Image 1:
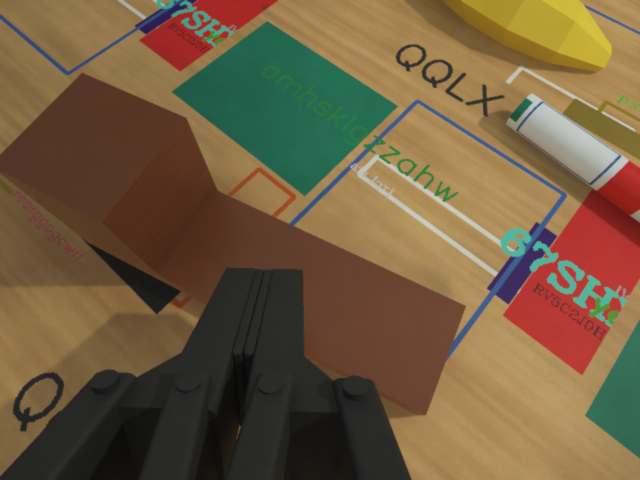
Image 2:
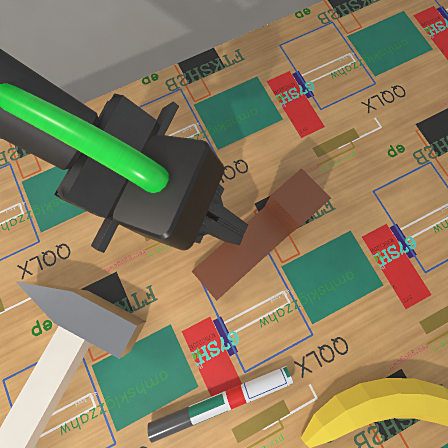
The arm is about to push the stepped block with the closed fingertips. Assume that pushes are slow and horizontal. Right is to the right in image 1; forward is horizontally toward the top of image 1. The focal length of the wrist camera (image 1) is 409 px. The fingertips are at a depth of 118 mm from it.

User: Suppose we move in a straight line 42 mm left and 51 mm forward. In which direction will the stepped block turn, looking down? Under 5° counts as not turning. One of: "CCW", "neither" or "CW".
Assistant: neither

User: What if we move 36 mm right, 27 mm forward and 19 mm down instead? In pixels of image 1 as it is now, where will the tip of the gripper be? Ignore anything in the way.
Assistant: (376, 244)

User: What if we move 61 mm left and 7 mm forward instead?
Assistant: (59, 279)

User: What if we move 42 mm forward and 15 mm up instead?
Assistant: (267, 152)

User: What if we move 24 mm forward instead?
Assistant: (270, 226)
